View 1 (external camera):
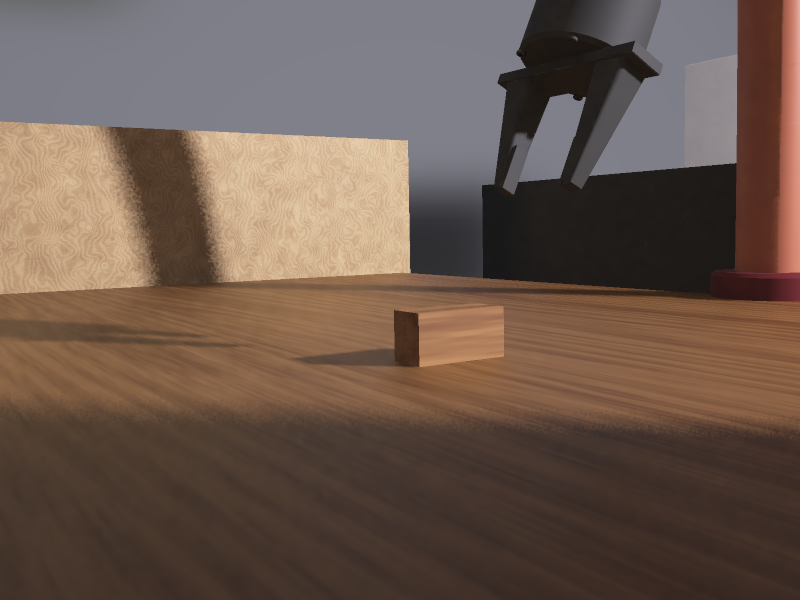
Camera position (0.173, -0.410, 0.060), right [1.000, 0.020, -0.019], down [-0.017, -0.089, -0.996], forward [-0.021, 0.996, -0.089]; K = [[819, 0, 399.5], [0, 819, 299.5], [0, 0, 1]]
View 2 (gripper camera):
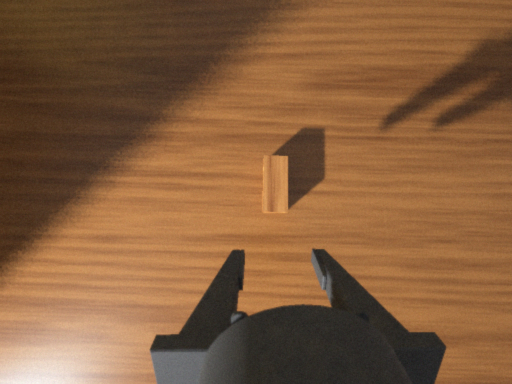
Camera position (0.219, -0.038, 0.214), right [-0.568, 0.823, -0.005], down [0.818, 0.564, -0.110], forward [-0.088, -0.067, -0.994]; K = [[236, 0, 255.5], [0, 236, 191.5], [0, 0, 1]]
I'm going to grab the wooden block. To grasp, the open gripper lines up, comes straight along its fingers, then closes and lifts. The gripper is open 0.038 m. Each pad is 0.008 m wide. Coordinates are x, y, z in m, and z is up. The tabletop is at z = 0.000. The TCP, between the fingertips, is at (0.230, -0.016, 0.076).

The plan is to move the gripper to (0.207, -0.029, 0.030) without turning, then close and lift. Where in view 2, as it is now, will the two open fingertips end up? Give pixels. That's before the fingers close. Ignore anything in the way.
(251, 211) and (300, 211)

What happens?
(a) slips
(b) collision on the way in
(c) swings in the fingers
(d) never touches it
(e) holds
d

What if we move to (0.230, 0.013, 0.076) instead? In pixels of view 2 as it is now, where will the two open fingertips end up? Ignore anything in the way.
(286, 284) and (354, 284)

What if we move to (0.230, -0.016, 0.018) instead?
(248, 244) and (295, 243)
